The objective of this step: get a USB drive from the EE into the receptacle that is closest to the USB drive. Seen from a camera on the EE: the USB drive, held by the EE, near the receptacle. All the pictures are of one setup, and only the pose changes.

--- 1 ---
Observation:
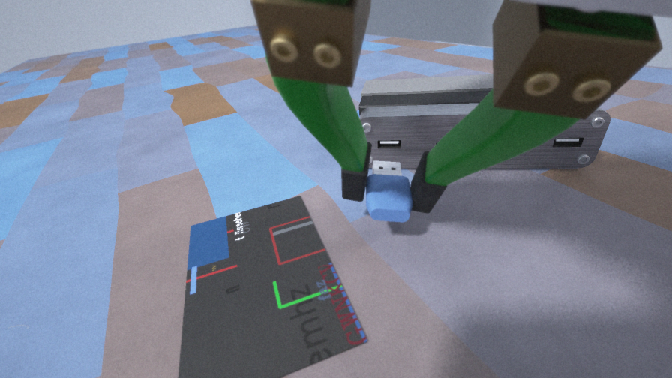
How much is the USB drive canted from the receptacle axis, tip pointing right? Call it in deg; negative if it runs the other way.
-6
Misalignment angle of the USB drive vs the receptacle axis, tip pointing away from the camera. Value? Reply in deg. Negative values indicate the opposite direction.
-5
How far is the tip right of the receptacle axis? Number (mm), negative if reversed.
0
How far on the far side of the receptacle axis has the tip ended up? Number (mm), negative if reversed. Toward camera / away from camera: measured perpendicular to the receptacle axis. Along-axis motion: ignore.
-4
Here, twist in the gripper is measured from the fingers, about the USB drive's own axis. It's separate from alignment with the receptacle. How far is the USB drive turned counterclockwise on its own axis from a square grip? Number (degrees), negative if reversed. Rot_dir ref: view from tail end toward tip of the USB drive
+2

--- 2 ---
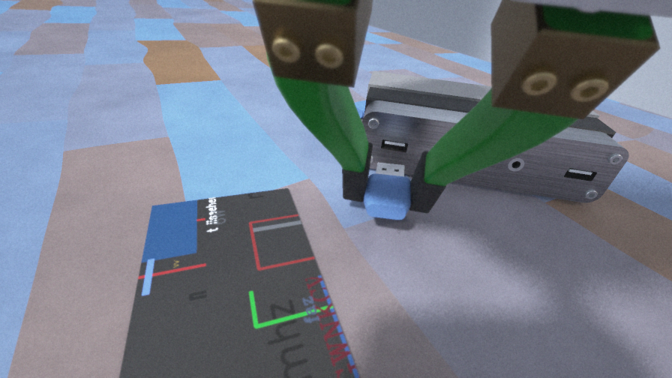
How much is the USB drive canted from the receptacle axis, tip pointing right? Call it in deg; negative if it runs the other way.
0
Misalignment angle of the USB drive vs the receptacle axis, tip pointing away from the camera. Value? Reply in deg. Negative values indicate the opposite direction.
0
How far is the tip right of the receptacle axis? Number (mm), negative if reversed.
-1
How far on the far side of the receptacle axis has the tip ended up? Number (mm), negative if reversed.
+4
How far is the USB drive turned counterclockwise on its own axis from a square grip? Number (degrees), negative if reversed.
+4

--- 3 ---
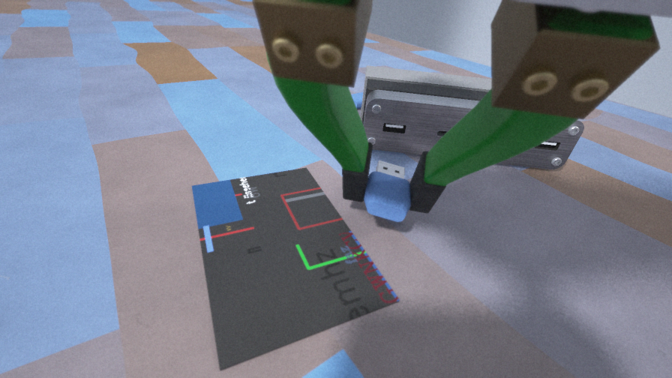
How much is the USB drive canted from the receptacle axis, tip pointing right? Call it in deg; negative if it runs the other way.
+5
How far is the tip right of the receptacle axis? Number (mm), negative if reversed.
-4
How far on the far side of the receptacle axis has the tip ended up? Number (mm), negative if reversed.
+1
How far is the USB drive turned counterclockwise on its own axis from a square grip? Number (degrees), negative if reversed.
-8

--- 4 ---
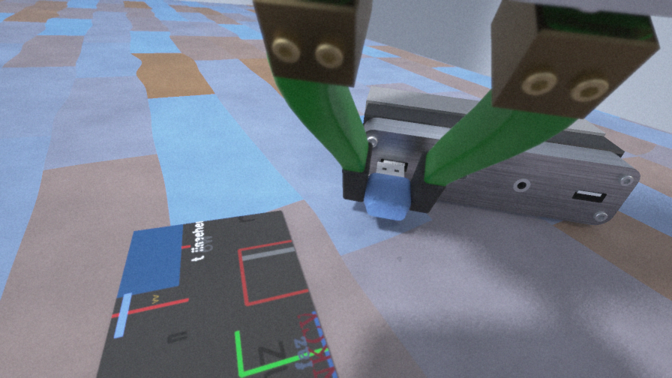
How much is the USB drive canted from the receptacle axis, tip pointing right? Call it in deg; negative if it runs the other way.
0
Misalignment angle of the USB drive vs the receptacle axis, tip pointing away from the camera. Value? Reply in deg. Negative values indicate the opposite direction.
-2
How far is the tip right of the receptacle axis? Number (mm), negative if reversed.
-2
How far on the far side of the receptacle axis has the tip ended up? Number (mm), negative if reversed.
0
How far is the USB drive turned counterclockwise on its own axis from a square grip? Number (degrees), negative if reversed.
0

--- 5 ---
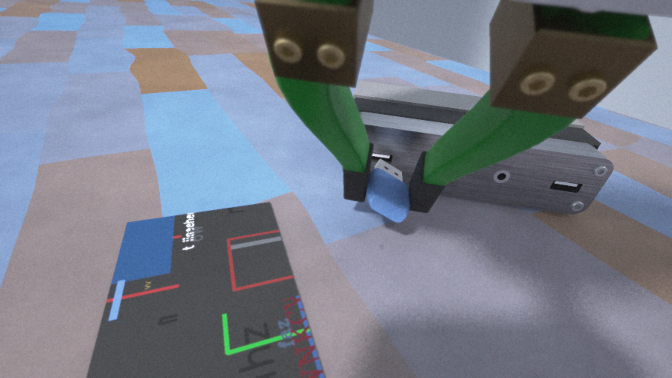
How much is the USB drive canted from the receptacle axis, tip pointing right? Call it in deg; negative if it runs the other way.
-2
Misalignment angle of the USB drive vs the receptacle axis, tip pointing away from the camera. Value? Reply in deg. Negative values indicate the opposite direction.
+2
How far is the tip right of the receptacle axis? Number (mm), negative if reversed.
+5
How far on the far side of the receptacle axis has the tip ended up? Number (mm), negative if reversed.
+1
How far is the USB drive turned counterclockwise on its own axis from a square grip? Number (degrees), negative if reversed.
-25

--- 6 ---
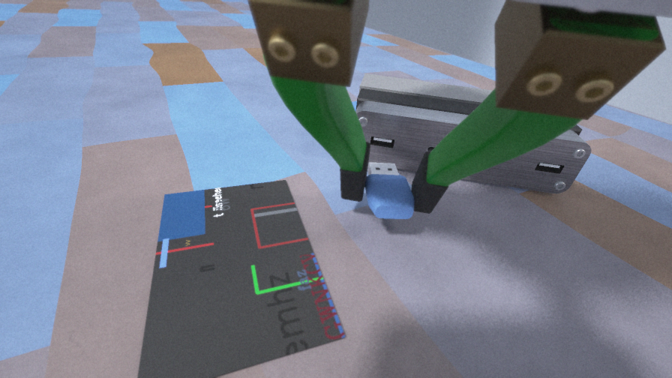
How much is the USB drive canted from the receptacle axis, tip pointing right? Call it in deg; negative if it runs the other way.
-12
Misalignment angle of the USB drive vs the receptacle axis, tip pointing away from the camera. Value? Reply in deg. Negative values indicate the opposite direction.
0
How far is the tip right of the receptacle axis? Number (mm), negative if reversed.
+1
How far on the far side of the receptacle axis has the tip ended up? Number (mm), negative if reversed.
-2
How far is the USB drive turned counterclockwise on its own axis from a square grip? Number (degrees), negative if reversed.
0

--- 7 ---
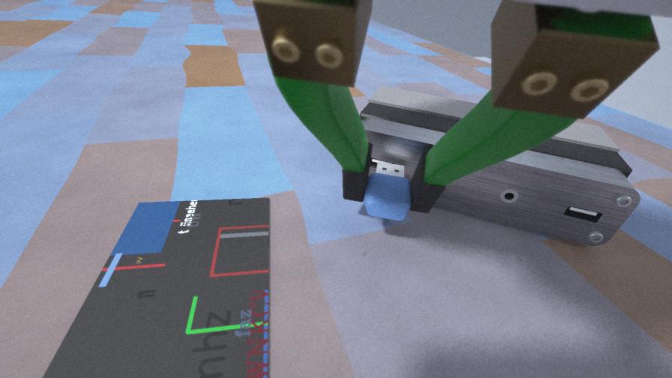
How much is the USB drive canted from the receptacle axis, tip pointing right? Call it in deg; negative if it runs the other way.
-9
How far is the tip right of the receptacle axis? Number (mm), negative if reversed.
+4
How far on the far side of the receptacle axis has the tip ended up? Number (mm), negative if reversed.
-3
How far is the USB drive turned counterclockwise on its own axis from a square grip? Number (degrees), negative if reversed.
0

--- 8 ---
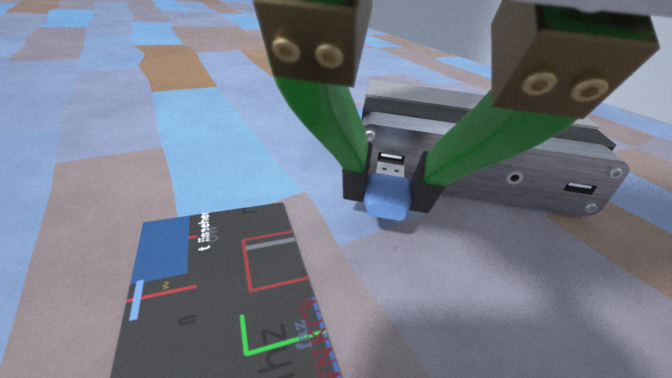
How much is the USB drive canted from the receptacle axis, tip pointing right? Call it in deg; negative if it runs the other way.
0
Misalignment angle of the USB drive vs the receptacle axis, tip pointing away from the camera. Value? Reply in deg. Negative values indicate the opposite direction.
0
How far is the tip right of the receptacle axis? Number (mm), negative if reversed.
0
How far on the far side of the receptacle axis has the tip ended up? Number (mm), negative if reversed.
0
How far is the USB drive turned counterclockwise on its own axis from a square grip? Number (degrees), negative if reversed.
0
